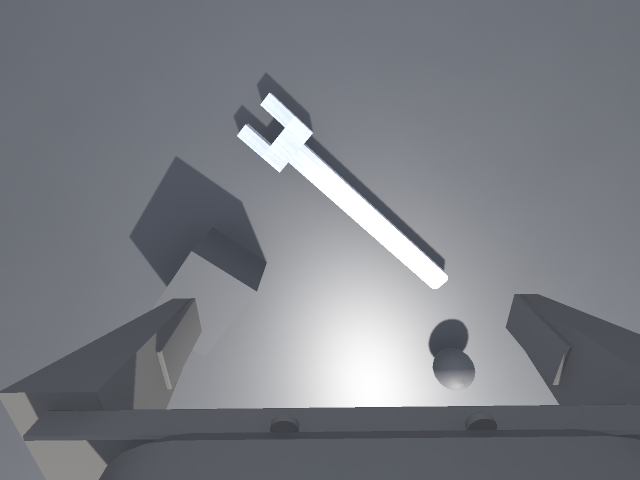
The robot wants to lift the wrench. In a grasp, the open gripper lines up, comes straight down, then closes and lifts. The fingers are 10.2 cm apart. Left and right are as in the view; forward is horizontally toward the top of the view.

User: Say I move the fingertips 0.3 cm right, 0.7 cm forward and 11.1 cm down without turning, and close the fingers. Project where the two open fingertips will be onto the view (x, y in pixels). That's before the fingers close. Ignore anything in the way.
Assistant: [262, 200] and [421, 198]

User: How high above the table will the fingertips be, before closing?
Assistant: 0.5 cm

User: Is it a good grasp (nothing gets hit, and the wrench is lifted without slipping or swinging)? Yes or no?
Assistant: Yes
